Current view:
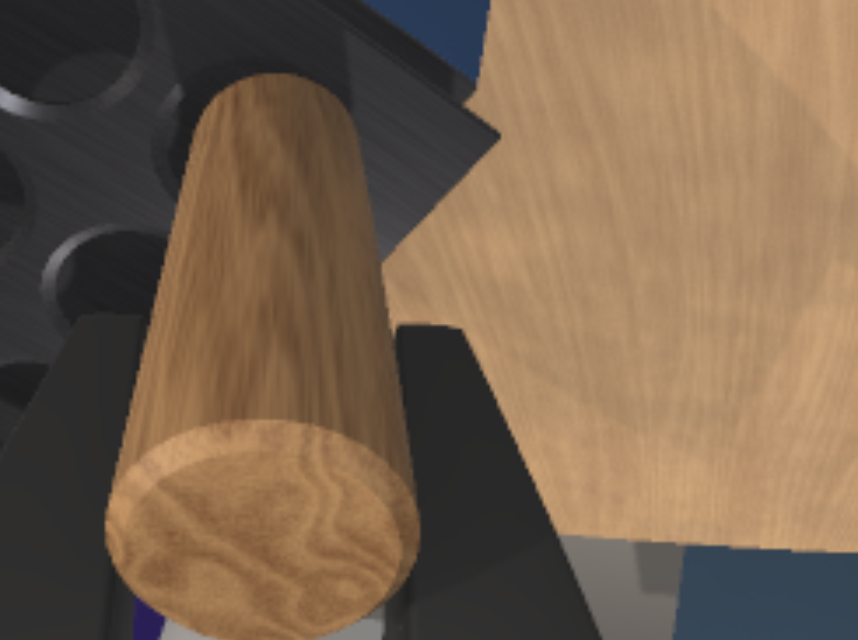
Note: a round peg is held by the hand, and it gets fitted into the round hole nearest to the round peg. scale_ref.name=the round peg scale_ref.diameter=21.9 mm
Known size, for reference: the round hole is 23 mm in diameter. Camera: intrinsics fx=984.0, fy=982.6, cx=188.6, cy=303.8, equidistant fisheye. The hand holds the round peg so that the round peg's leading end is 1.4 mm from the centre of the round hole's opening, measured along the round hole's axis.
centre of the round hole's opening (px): (250,148)

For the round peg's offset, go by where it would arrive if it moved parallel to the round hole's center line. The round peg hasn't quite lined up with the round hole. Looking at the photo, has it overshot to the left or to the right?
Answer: It has overshot to the right.
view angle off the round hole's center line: 29°
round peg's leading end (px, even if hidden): (276,148)

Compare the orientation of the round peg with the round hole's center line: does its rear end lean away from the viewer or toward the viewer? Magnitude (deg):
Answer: toward, 8°

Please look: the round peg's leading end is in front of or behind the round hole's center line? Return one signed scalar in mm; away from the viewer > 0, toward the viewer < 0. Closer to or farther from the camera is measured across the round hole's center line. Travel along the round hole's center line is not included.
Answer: -0.6

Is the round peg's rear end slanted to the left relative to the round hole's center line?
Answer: yes

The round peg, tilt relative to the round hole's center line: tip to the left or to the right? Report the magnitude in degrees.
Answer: right, 2°
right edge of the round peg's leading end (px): (347,146)
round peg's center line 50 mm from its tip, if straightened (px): (292,416)
